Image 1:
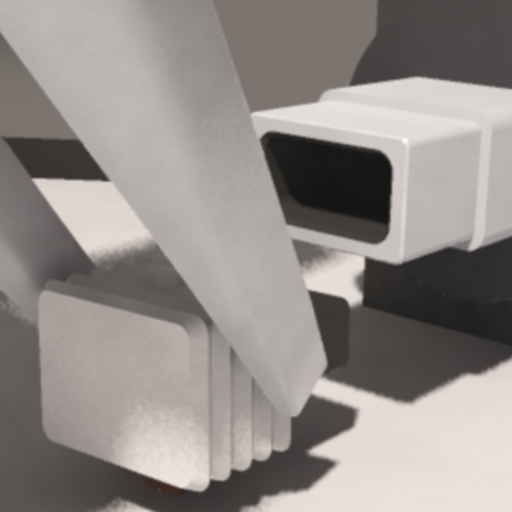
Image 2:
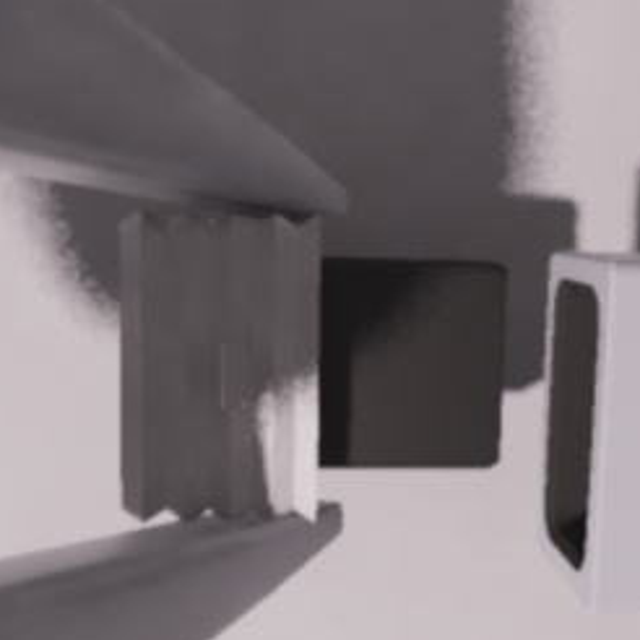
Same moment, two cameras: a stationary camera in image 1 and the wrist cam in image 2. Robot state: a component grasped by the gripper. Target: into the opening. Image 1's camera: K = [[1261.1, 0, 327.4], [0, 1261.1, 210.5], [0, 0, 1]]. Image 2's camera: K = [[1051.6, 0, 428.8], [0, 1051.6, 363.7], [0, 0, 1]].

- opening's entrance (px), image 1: (321, 186)
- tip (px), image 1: (294, 318)
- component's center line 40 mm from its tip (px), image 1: (126, 380)
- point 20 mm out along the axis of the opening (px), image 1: (244, 205)
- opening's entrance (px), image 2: (569, 420)
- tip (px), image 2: (493, 362)
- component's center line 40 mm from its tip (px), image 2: (159, 358)
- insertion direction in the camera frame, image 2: [0.99, 0.01, 0.16]
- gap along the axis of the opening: 0.3 cm
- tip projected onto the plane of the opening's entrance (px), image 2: (516, 362)
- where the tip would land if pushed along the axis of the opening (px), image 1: (304, 315)

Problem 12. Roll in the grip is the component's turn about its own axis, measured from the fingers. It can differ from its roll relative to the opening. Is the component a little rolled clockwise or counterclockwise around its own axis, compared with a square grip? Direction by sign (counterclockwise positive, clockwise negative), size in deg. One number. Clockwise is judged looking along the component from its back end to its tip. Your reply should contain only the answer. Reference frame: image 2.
-5

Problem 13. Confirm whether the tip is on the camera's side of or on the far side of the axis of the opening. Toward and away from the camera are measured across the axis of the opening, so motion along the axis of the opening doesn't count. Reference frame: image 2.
far side

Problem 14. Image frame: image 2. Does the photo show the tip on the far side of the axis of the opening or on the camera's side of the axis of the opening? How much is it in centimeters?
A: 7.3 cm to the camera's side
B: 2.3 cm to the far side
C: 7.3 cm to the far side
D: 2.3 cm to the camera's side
B

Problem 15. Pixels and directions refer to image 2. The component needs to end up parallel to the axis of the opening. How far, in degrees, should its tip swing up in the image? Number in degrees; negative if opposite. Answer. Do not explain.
0

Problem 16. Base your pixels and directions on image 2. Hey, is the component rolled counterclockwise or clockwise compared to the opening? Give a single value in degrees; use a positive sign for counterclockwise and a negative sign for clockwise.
2

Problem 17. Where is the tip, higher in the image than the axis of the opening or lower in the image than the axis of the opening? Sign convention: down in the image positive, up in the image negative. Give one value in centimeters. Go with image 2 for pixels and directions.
-0.6

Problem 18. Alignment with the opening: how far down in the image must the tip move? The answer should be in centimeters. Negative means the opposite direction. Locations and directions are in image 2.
0.6

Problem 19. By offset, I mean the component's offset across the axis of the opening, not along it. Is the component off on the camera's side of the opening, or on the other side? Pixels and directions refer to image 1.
the other side

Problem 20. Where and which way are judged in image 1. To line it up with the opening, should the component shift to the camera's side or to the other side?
the camera's side
